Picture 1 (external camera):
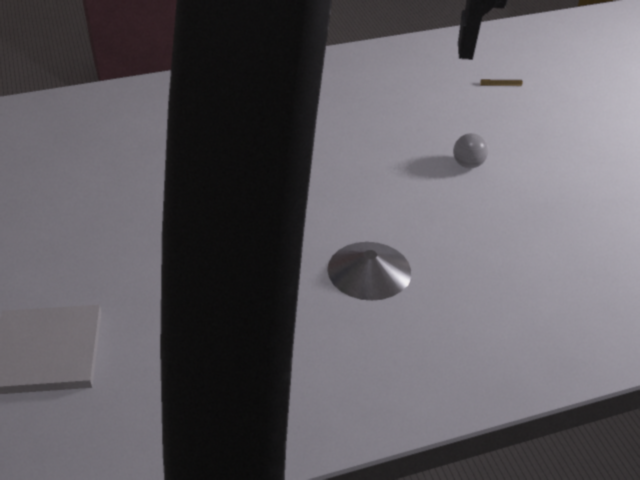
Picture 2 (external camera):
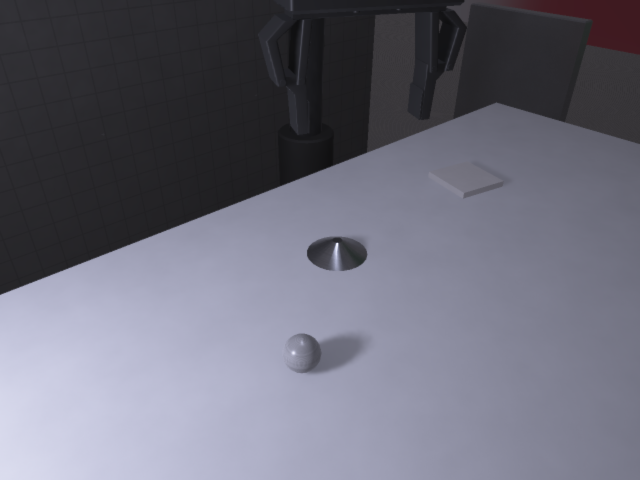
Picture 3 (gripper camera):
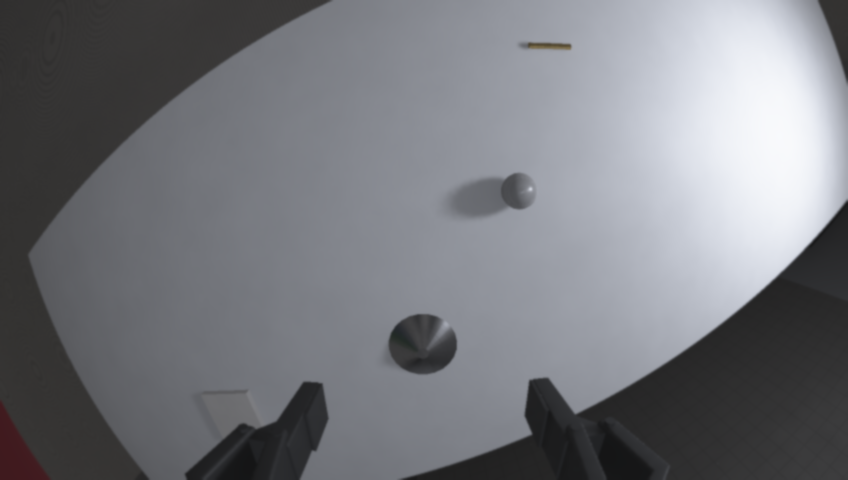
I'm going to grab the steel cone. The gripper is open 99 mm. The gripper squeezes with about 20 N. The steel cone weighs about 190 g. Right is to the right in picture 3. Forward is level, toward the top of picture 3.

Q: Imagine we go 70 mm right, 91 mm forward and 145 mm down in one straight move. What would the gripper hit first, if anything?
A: Nothing
